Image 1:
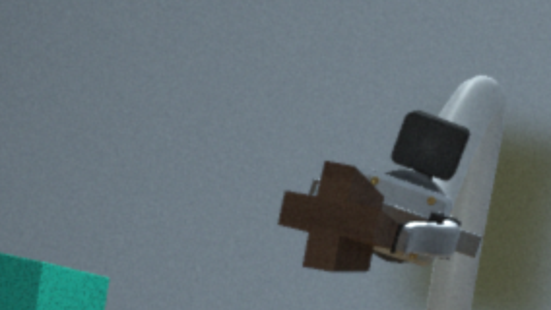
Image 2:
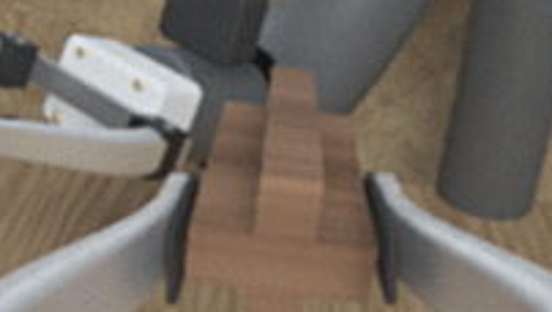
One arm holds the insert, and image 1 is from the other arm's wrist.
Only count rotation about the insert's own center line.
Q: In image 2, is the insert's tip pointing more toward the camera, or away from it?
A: Away
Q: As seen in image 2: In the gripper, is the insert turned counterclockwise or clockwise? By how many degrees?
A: Clockwise, 7.4 degrees
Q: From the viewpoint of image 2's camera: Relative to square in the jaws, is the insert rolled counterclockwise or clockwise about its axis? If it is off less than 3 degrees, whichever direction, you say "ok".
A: Clockwise
